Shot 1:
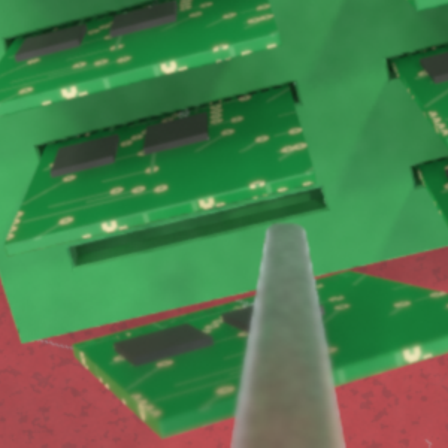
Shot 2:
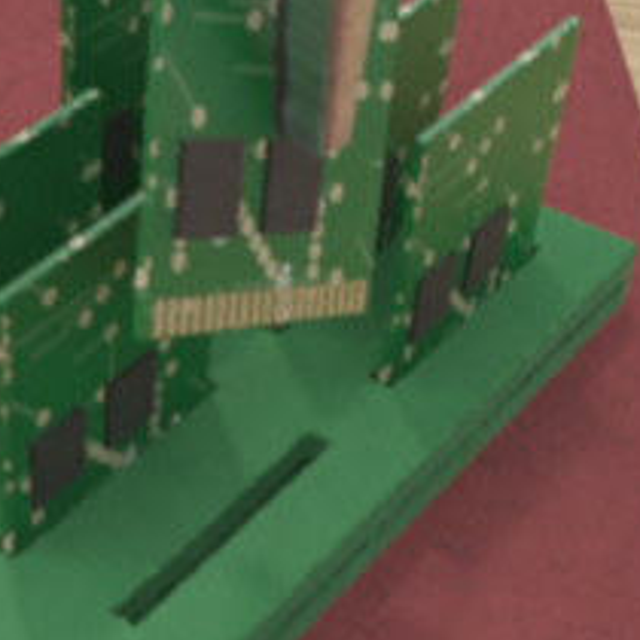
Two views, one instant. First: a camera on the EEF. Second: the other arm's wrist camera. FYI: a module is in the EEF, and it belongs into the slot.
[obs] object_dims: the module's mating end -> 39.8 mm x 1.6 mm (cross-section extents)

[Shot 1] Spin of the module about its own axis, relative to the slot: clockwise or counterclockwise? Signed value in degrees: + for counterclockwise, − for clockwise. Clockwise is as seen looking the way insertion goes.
-6
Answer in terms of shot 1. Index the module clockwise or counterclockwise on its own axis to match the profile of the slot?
counterclockwise
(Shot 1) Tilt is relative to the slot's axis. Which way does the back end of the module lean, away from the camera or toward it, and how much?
Toward the camera, 20 degrees.
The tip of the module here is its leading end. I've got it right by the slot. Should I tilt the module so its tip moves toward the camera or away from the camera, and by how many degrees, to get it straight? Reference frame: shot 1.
Tip toward the camera, 20°
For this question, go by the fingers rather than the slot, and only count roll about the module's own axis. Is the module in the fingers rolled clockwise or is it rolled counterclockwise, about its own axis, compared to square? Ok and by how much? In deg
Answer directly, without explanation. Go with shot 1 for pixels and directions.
counterclockwise, 4°
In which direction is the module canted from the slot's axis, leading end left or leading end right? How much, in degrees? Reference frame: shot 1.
left, 18°
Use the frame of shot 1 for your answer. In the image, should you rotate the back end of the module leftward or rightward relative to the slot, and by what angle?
Leftward, 18°
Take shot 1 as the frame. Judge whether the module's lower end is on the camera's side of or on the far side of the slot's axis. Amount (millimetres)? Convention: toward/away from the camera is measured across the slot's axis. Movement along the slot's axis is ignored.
camera's side, 0.4 mm
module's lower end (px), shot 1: x=217, y=311
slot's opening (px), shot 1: x=196, y=228
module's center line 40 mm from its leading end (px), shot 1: x=352, y=370
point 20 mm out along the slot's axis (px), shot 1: x=195, y=288
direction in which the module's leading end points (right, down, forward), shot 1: [-0.26, 0.15, 0.95]
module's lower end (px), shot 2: x=259, y=325
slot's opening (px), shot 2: x=227, y=521
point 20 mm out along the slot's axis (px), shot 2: x=237, y=390
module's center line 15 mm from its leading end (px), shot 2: x=270, y=184
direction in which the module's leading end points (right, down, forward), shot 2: [-0.08, 0.92, 0.38]
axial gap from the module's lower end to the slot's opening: 27.4 mm
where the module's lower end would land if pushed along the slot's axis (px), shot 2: x=242, y=510
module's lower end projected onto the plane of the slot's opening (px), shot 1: x=214, y=226
